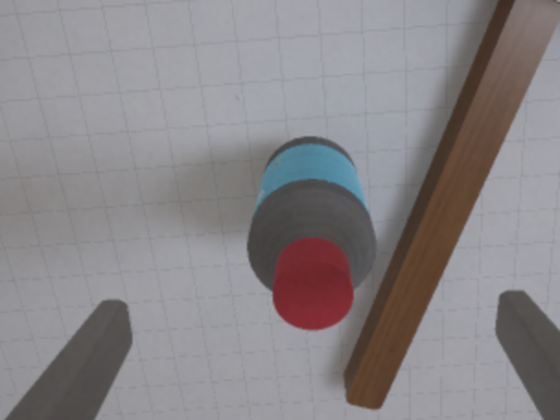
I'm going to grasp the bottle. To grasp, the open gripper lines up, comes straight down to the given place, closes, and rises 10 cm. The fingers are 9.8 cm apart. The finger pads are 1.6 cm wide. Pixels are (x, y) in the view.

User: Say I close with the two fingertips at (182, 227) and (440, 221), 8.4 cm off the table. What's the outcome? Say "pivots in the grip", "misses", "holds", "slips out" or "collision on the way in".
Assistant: slips out
